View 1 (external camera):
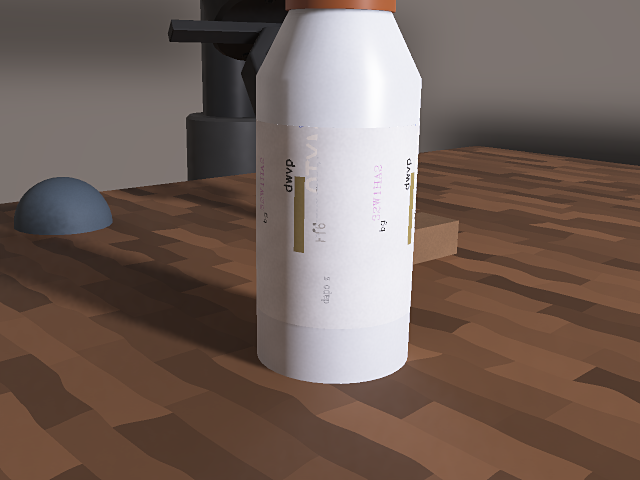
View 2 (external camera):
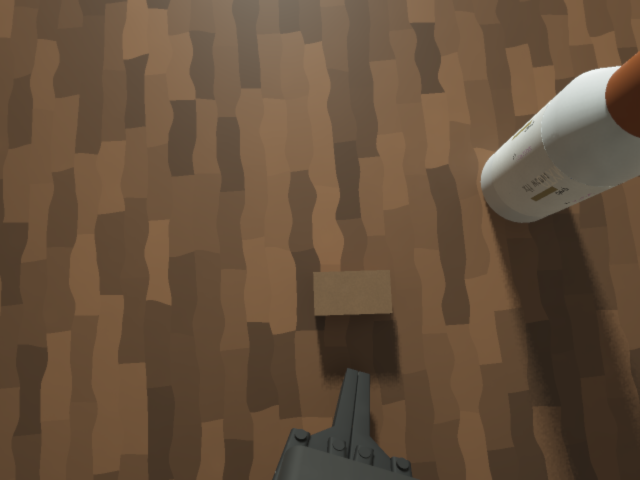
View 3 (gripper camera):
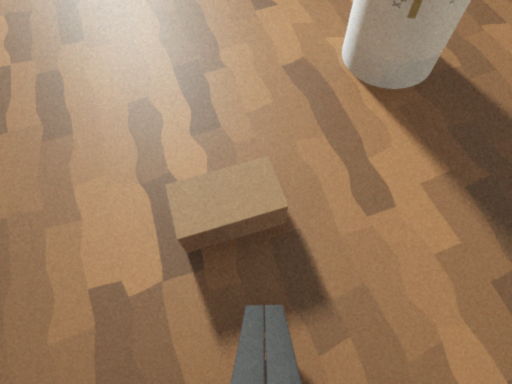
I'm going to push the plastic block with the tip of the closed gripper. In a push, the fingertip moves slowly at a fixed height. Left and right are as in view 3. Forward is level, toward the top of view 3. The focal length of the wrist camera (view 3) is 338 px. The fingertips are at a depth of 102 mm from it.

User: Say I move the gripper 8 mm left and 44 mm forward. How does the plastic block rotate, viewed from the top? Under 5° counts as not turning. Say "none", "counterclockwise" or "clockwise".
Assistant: counterclockwise
